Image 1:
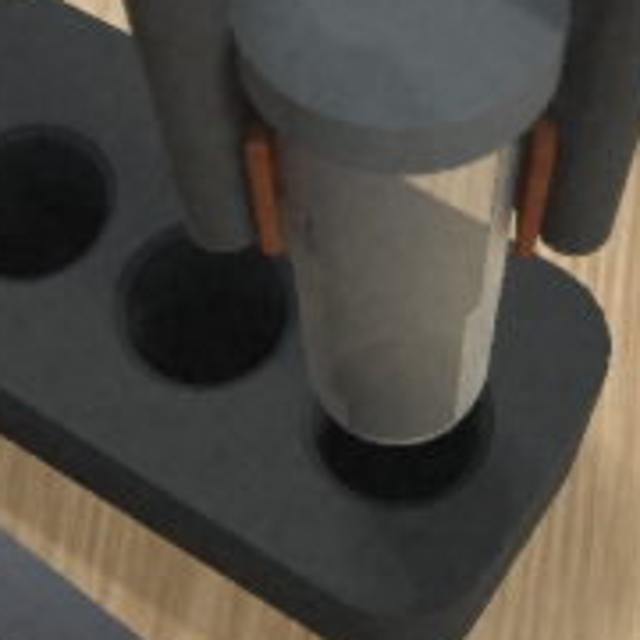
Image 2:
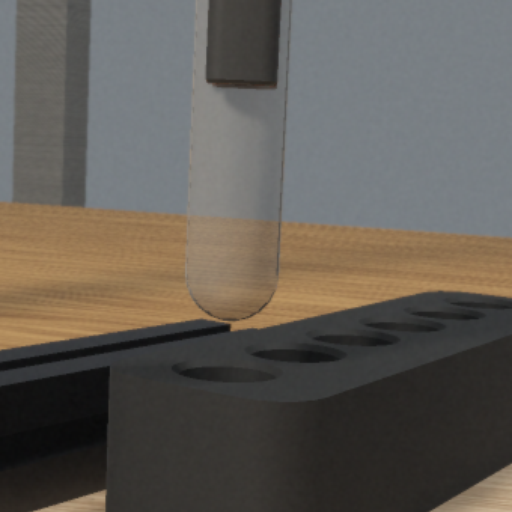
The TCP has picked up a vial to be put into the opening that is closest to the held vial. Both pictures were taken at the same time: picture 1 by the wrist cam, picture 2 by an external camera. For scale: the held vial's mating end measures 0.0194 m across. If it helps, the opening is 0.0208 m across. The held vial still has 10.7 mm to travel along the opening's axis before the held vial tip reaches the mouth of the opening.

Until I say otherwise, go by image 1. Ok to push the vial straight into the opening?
Yes. It's lined up and straight, so slide it straight in.

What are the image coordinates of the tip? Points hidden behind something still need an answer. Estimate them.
(397, 385)

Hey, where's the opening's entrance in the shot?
(396, 416)

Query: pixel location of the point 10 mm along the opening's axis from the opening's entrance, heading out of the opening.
(397, 387)

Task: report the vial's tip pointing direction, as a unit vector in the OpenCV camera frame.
[0.04, 0.21, 0.98]

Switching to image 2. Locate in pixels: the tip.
(229, 319)

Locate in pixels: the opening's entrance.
(227, 370)

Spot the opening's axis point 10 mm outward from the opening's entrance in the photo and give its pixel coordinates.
(229, 323)

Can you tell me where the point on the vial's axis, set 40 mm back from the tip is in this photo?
(238, 126)

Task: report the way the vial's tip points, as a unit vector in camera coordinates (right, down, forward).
[-0.04, 0.99, 0.13]

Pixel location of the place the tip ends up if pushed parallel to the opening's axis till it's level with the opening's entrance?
(227, 370)

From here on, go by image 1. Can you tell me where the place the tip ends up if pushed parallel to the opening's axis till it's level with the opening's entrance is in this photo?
(396, 416)
